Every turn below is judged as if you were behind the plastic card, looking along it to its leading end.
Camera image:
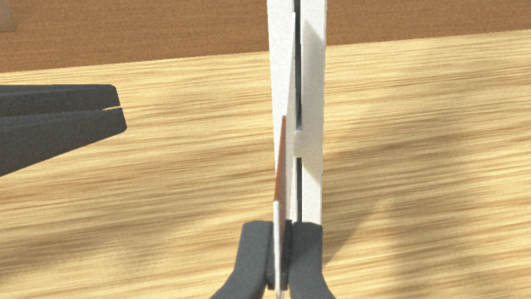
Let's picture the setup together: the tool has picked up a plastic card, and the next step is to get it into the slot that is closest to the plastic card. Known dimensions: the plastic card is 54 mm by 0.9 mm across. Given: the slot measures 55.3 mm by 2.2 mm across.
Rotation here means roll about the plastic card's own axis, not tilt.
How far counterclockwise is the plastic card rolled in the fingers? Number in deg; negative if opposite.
-1.7
